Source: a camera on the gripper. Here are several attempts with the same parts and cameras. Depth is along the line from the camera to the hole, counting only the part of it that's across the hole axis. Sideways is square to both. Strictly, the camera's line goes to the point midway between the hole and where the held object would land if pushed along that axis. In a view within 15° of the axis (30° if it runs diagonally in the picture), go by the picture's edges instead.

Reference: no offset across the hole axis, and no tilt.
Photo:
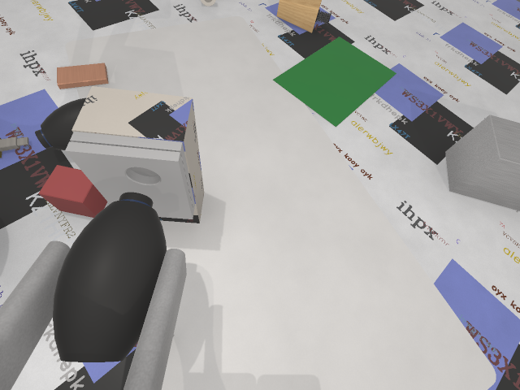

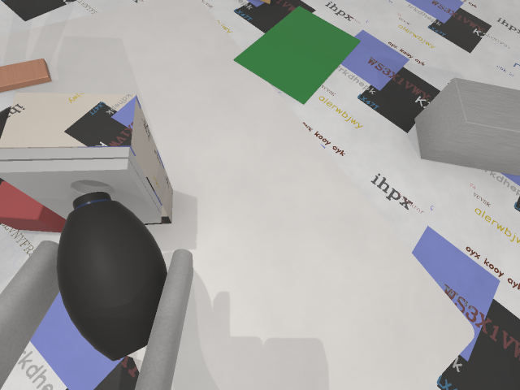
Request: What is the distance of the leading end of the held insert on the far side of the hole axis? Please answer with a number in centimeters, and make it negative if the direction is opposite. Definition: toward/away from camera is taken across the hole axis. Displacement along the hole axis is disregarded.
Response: 0.00
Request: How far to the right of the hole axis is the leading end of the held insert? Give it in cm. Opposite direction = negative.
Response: 0.00

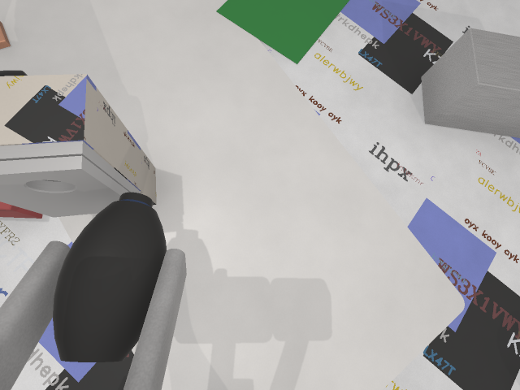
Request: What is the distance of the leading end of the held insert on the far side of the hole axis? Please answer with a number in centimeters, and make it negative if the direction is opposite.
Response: 0.37
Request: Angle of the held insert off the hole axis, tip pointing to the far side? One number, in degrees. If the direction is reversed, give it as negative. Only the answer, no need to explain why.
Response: 7.5
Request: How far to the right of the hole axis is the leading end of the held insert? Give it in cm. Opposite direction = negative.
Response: 3.41

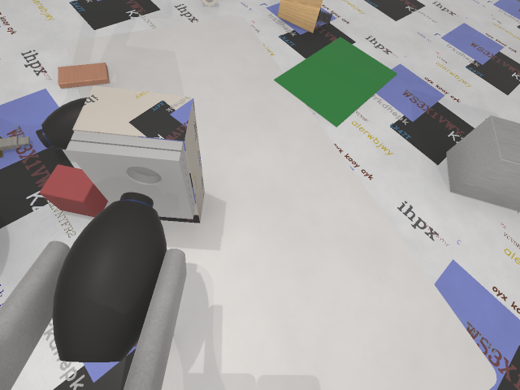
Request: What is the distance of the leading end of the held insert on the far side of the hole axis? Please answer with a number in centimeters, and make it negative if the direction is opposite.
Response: 0.01
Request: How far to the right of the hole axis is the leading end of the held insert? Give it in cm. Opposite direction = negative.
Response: 0.02
